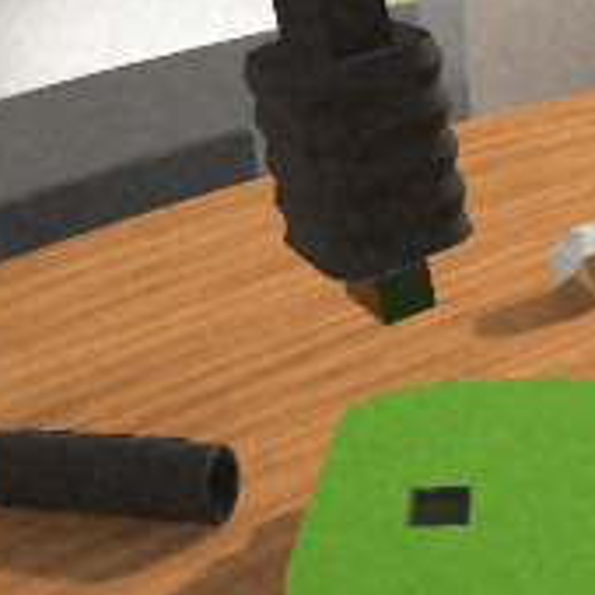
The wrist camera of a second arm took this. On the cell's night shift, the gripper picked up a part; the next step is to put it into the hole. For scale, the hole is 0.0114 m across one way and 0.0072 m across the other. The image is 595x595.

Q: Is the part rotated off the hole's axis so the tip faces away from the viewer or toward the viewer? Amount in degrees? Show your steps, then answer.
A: If it were straight, the part would be seen about 76° from end-on
It's seen about 64° from end-on
Its back end leans 76 - 64 = 12° toward the viewer, so its tip points away from the viewer
=> Away, 12 degrees
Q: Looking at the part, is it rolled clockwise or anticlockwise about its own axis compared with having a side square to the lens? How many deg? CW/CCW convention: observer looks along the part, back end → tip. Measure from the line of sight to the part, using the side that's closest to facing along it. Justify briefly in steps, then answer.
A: Across its tip, its midline runs from (367,311) to (415,292)
Square to the camera, that would run from (364,307) to (417,295)
So it's rolled about 20° anticlockwise
=> Anticlockwise, 20 degrees
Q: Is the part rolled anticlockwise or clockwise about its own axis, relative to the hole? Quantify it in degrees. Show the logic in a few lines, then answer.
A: Across its tip, its midline runs from (367,311) to (415,292)
Matched to the hole, that would run from (364,305) to (417,297)
So it's rolled about 29° anticlockwise
=> Anticlockwise, 29 degrees
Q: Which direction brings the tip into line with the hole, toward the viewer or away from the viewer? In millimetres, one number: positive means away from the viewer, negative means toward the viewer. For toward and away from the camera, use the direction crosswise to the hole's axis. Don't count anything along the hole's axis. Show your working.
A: Tip at (391,301), hole at (438,505)
Gap along the axis ≈ 28.9 mm
Pushed straight in, it lands at (410,517)
Its miss has a component of 8.7 px toward the viewer
Scale that way ≈ 3.13 px/mm
Offset = 8.7 / 3.13 = 2.8 mm
=> 2.8
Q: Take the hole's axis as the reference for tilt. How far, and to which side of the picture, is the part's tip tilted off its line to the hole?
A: 7° to the right
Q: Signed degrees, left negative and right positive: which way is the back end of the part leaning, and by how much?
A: -7°
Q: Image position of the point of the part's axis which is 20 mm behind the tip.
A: (358,149)
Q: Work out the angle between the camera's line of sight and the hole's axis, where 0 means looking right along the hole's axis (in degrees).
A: 66 degrees
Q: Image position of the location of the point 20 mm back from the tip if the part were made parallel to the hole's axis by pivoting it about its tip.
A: (378,139)
